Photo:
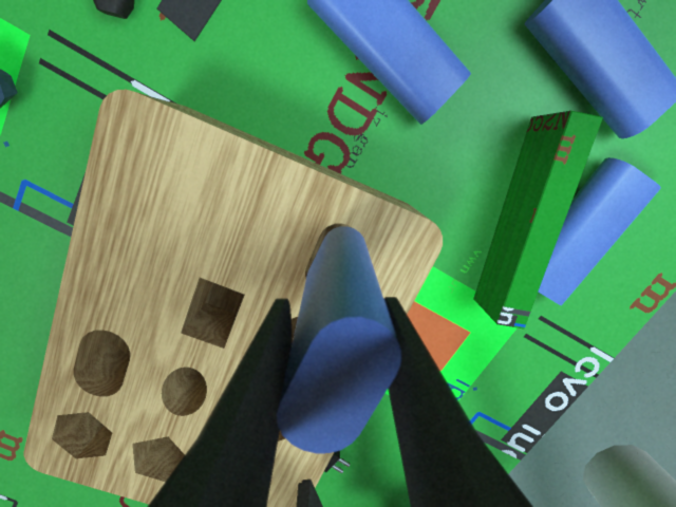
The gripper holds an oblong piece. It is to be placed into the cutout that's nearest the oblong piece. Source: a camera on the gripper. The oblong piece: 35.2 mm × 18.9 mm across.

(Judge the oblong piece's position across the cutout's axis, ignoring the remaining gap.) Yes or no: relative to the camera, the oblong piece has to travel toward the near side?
No

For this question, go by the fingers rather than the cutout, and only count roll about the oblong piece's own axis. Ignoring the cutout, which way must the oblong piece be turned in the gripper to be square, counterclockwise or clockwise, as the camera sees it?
It must be turned counterclockwise in the gripper.

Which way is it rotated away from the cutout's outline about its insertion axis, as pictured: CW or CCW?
CW

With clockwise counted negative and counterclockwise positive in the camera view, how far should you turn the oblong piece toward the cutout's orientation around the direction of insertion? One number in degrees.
+3°

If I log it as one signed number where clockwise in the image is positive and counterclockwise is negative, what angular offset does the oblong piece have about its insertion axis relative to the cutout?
3°

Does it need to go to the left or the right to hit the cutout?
left

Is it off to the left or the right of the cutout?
right

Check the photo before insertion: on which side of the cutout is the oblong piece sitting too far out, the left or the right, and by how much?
The right, 1.5 mm
